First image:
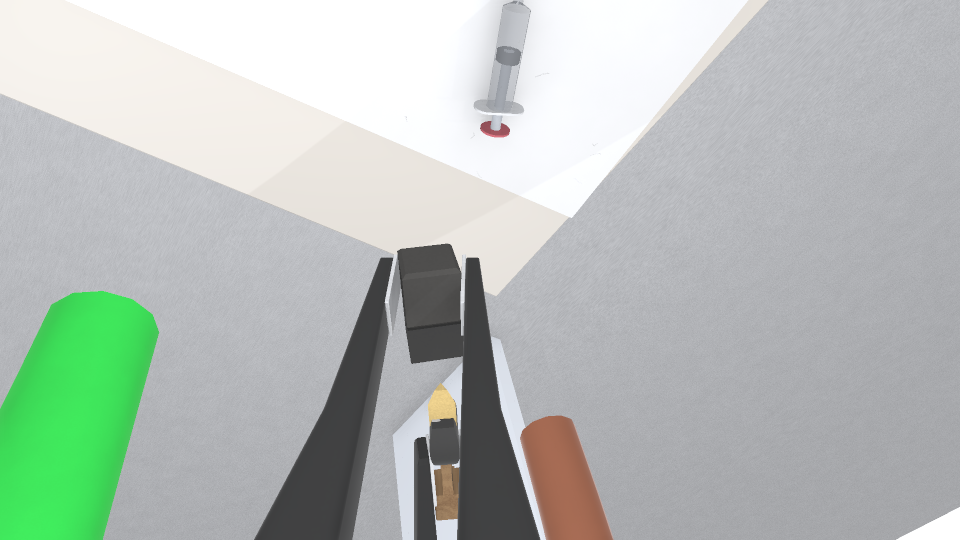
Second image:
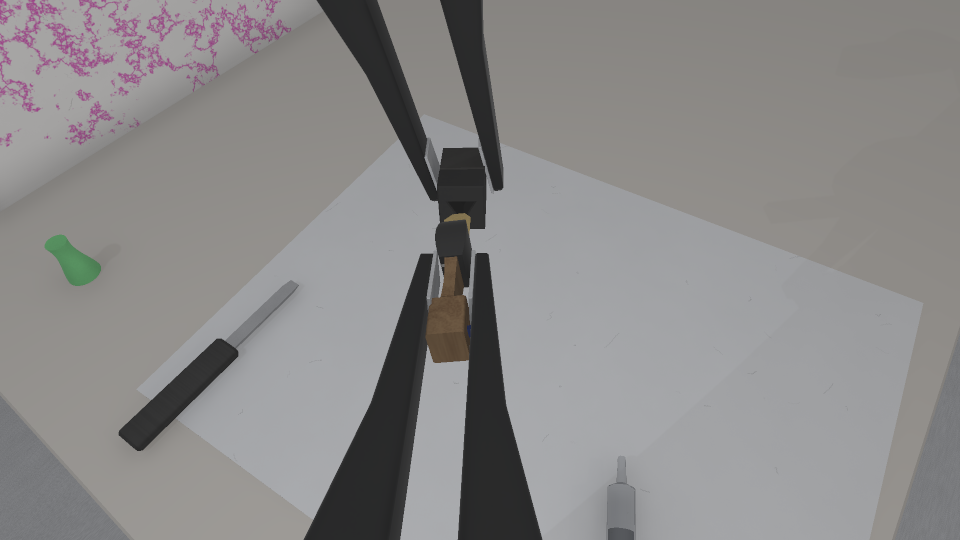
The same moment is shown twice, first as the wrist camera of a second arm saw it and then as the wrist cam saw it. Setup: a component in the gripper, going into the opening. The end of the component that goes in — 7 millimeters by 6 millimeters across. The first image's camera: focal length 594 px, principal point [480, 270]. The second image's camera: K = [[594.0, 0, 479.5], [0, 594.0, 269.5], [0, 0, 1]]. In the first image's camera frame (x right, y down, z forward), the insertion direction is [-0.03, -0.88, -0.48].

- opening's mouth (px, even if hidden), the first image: [434, 343]
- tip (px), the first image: [440, 387]
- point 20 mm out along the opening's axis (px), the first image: [439, 405]
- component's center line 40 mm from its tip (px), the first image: [448, 492]
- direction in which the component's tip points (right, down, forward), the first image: [-0.02, -0.85, -0.52]
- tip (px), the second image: [459, 216]
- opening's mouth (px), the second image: [461, 208]
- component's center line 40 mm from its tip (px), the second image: [449, 327]
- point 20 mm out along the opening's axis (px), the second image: [457, 251]
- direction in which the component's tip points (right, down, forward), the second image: [0.02, -0.66, 0.75]
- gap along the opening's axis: 10.5 mm
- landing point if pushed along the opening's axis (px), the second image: [461, 195]
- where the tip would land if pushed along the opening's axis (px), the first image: [437, 353]
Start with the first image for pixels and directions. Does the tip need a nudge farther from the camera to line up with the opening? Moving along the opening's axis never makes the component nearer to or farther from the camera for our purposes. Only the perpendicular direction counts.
yes
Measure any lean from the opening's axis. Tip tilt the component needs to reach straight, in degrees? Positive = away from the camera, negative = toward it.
+3°
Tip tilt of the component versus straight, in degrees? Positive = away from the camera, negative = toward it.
-3°
